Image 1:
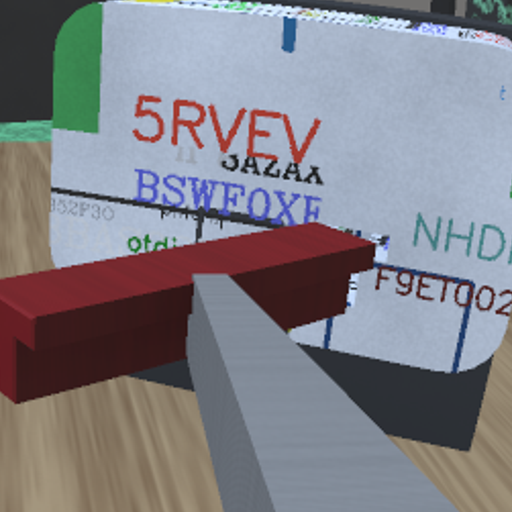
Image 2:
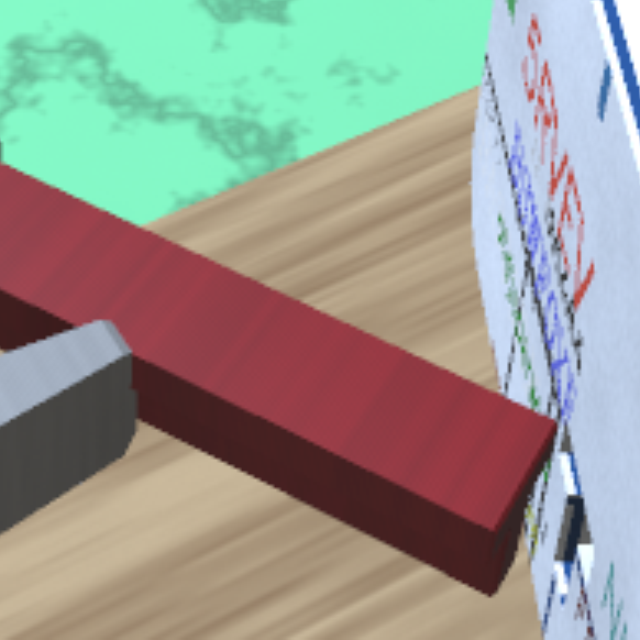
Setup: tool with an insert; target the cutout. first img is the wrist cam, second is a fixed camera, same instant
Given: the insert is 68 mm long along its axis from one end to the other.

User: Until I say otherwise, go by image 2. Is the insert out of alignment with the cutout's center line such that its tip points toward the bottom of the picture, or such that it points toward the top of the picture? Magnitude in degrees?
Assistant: Down, 26°
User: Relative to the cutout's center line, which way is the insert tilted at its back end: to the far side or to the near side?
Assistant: Far side
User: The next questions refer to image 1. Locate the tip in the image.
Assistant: (341, 270)
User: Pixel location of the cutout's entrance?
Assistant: (345, 267)
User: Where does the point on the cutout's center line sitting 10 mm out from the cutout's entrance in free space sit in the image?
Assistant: (336, 285)
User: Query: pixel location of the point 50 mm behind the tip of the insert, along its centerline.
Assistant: (115, 324)
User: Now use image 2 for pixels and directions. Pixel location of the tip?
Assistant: (516, 528)
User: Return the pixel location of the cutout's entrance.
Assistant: (568, 536)
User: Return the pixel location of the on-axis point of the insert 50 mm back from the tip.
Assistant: (53, 301)
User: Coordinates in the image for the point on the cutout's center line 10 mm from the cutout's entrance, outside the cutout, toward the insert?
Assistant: (459, 536)
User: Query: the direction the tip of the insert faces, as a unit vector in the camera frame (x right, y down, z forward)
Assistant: [0.87, 0.33, -0.38]
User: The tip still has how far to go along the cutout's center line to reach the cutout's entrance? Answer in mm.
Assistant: 4.9 mm
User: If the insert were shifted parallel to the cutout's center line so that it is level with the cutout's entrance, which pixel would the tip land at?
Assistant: (570, 528)
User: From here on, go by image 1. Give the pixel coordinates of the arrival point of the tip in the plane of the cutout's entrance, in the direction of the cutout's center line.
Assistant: (345, 262)
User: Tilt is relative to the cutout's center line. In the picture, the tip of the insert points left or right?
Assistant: right
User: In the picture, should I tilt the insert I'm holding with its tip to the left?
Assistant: Yes
